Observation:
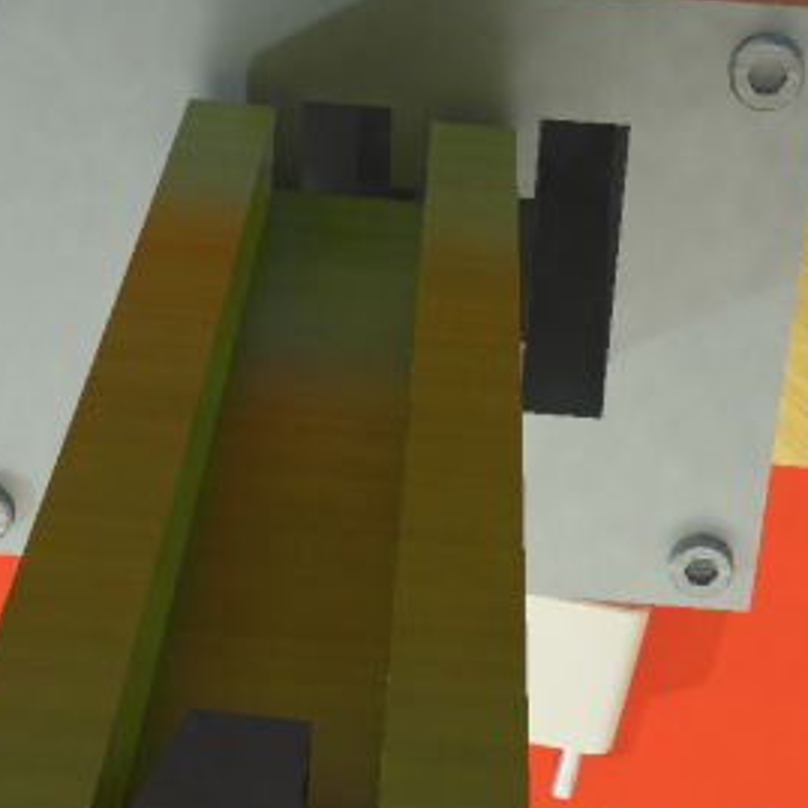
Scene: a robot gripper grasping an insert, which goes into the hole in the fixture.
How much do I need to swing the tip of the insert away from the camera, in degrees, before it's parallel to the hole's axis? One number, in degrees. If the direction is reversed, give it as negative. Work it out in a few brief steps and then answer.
If it were straight, the insert would be seen about 25° from end-on
It's seen about 22° from end-on
Its tail end leans 25 - 22 = 3° toward the camera, so its tip points away from the camera
Answer: -3
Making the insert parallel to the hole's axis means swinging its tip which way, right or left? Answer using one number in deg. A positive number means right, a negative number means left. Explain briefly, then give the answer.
Tip at [344, 263]
50 mm back along its center line: [304, 526]
If it were straight, that would be at [270, 550]
The difference has a component of 29.4 px right
At about 13.85 px/mm, that's 29.4 / 13.85 = 2.1 mm
Its tail end leans asin(2.1 / 50) = 2° that way, so its tip points left
Answer: 2
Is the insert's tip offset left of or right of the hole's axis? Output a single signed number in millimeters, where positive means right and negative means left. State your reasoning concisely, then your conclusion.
Tip at [344, 263], hole at [458, 266]
Gap along the axis ≈ 2.4 mm
Pushed straight in, it lands at [347, 252]
Its miss has a component of 111.1 px left
Scale that way ≈ 10.9 px/mm
Offset = 111.1 / 10.9 = 10.2 mm
Answer: -10.2
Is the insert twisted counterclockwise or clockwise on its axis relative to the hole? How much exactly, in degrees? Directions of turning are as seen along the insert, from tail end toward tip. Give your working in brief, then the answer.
Across its tip, its midline runs from [201, 250] to [487, 276]
Matched to the hole, that would run from [201, 255] to [487, 271]
So it's rolled about 2° clockwise
Answer: Clockwise, 2°
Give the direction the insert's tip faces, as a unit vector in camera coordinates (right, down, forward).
[0.01, -0.56, 0.83]
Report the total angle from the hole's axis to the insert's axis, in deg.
4°
